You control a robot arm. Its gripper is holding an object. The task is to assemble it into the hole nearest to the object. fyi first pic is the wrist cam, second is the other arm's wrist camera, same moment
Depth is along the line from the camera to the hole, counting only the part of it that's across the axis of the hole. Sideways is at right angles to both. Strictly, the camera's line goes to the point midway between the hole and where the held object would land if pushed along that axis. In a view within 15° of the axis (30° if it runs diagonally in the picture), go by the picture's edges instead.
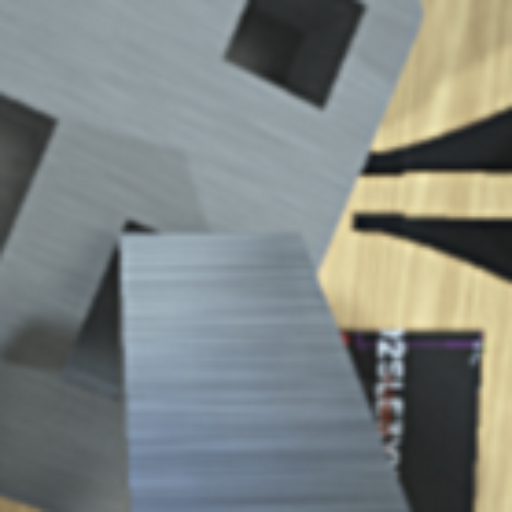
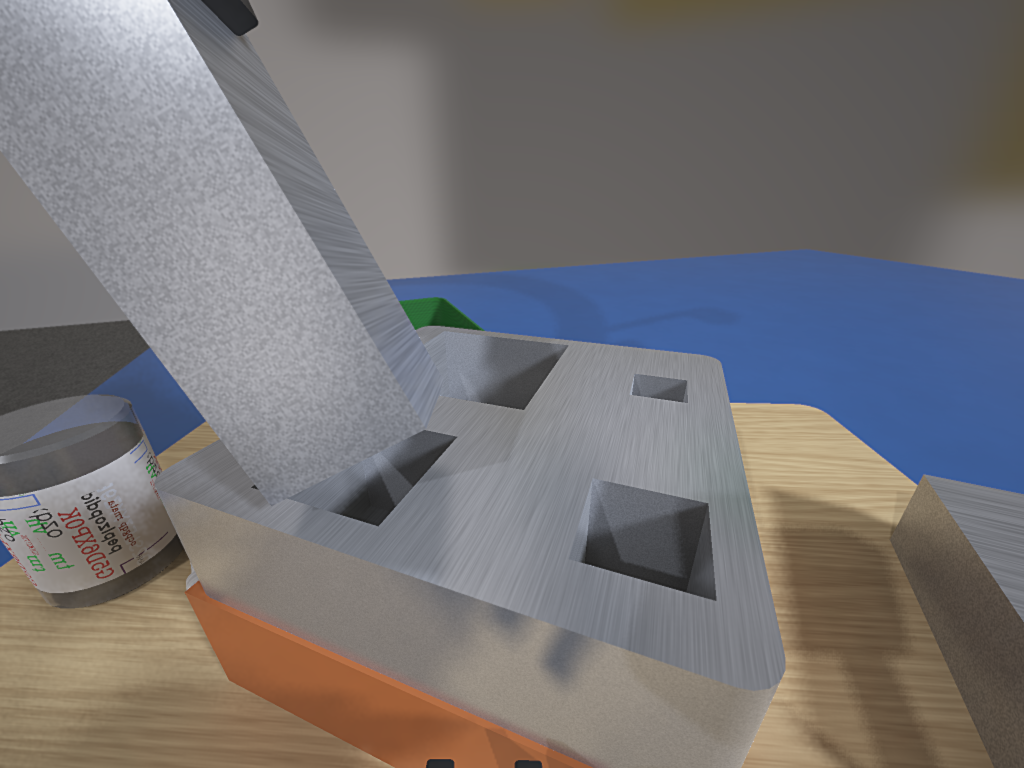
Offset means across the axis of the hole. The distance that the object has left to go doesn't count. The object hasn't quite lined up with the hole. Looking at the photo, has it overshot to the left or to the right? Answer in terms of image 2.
It has overshot to the right.
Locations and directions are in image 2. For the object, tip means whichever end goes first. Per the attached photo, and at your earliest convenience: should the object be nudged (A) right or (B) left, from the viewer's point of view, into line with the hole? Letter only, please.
B
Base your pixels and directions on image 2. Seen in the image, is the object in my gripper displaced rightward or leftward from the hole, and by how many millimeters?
Rightward, 3.5 mm
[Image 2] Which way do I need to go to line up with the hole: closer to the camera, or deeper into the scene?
Deeper into the scene.
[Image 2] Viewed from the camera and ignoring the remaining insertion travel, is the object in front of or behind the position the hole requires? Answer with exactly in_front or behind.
in_front
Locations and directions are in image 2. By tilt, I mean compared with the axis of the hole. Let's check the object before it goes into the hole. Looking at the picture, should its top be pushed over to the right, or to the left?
Right
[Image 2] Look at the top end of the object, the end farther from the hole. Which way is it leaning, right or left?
Left
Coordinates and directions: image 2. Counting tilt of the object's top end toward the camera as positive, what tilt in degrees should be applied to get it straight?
18°
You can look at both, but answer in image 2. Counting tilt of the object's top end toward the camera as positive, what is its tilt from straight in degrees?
-18°
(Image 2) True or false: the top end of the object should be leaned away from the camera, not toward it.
False
